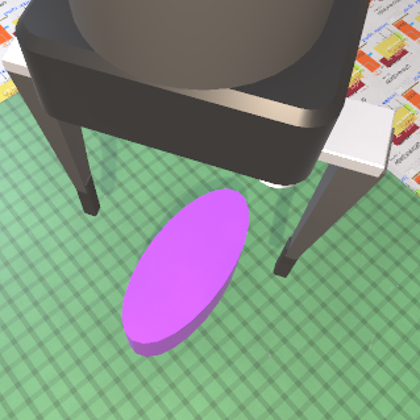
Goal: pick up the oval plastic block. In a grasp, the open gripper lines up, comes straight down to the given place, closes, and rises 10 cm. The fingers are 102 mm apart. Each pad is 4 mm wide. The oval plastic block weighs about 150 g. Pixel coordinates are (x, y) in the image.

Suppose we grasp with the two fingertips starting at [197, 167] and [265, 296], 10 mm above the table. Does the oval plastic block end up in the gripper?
No
